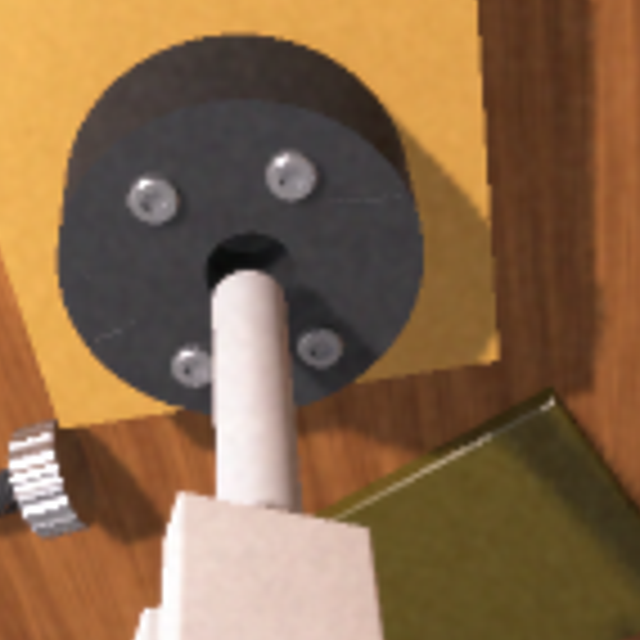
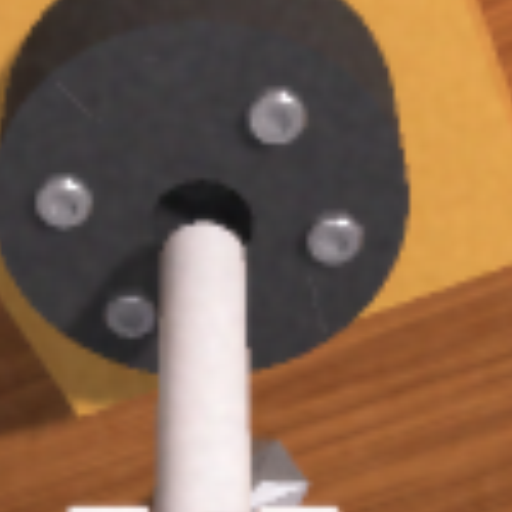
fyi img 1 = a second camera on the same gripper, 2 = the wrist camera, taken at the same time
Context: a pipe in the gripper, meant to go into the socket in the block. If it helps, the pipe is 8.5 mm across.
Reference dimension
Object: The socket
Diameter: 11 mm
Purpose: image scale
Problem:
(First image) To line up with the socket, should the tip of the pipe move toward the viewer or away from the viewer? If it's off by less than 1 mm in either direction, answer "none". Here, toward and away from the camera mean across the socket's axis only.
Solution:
none
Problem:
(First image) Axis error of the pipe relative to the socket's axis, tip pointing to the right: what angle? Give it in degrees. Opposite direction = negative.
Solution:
0
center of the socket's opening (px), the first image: x=250, y=272
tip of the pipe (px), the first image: x=248, y=302
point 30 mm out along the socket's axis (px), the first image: x=259, y=429
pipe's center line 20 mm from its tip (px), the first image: x=254, y=408
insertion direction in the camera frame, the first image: [-0.03, -0.70, 0.71]
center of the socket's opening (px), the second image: x=201, y=224
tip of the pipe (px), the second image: x=203, y=258
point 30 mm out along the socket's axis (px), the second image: x=201, y=409
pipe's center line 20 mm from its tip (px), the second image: x=203, y=382
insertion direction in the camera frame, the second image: [0.00, -0.72, 0.70]
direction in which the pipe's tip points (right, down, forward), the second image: [0.00, -0.72, 0.70]
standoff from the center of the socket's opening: 7 mm
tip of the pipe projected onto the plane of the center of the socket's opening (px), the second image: x=203, y=221
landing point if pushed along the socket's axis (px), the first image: x=247, y=271
